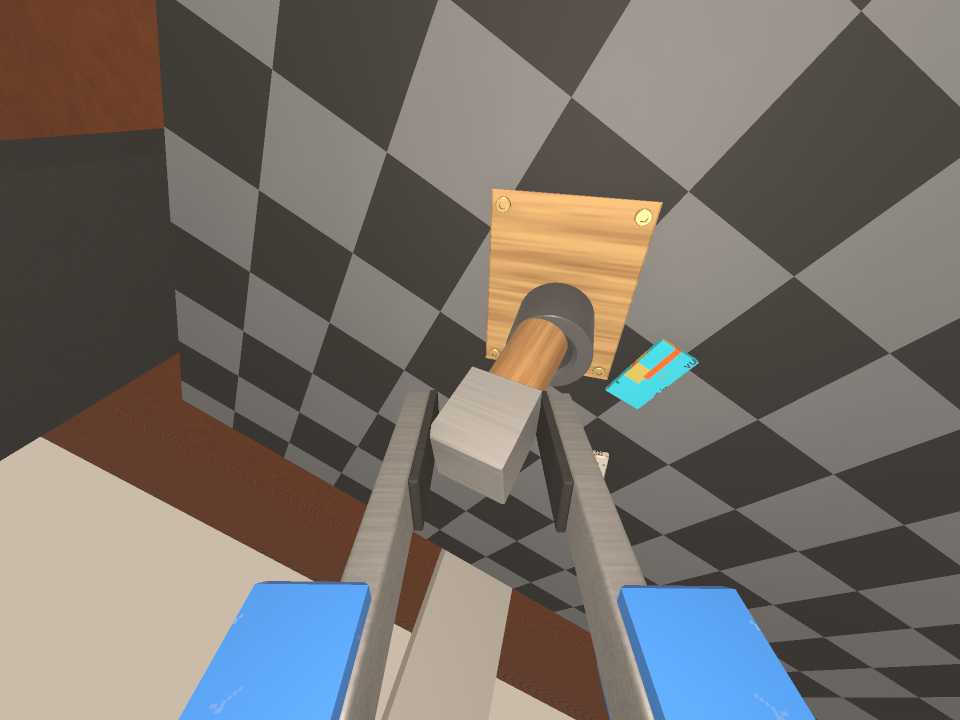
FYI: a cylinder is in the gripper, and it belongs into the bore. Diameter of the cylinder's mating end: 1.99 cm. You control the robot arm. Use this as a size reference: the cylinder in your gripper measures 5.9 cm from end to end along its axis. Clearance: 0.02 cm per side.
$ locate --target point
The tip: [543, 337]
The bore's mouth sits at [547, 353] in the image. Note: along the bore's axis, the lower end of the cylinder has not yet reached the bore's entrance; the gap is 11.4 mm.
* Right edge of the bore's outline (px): [571, 358]
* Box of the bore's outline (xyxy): [524, 333, 572, 372]
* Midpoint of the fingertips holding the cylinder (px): [488, 411]
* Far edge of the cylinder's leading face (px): [540, 352]
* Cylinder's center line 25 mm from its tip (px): [515, 384]
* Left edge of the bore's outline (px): [524, 348]
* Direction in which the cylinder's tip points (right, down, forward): [0.47, -0.67, 0.58]
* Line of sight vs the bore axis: 35 degrees
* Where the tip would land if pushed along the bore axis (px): [546, 322]
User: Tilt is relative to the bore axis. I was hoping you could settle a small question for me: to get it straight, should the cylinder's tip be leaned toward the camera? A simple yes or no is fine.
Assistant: No
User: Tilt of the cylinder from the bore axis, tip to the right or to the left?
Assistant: Right
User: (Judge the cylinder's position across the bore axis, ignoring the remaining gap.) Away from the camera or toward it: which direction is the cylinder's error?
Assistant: Toward the camera.
